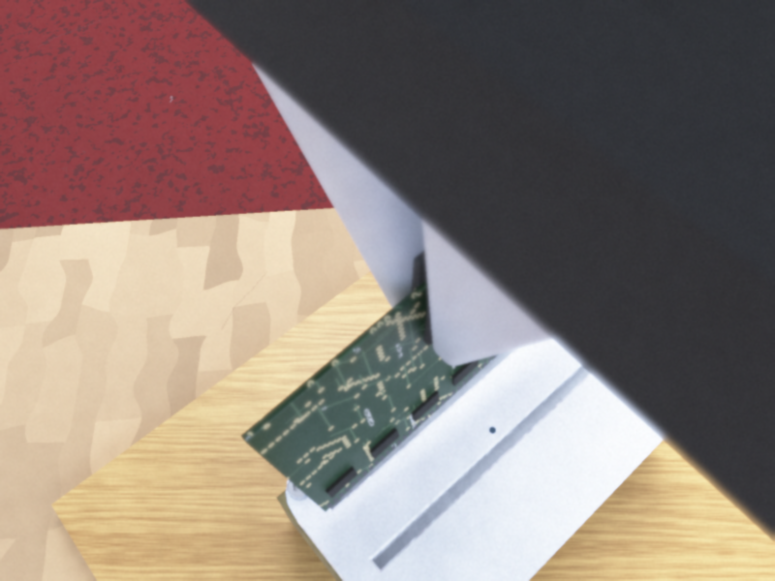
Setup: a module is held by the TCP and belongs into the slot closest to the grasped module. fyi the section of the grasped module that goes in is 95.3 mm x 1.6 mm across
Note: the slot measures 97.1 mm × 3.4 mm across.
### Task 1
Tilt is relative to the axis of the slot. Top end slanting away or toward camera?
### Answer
toward
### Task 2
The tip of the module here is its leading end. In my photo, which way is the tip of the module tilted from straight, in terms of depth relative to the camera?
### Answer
Away from the camera
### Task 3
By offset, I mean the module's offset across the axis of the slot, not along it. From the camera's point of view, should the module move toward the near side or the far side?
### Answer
Toward the far side.
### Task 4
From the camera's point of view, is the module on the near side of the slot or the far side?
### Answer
The near side.
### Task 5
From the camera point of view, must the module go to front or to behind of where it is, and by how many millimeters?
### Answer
To behind, 3.7 mm
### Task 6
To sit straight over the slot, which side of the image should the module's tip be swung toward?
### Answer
Left
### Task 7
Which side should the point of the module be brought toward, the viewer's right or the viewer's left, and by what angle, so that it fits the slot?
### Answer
The viewer's left, 6°
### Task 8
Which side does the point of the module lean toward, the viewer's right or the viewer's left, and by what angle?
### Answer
The viewer's right, 6°
